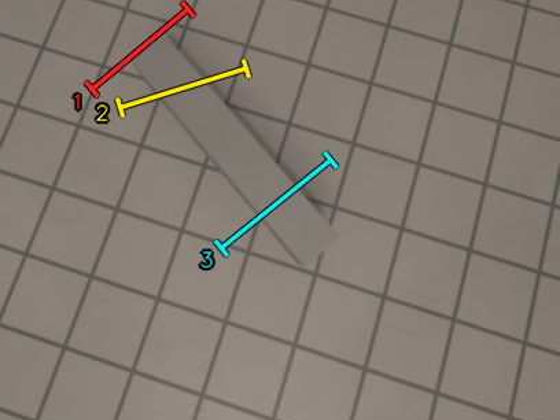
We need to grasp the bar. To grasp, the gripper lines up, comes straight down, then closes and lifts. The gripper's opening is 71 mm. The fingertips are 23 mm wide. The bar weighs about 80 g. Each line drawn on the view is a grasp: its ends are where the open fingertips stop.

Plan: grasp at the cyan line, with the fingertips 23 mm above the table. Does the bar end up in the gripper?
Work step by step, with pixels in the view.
Open fingertips: [221, 248] and [330, 160]
Way in: clear.
The fingers overlap it by 7 mm from their tips.
Width at the pads: 21 mm
Once gripped, the pads press on it head-on.
Weight: about 80 g
Center of mass: [232, 152], 36 mm horizontally from the middle of where it's gripped
The pads can hold that.
Answer: Yes.
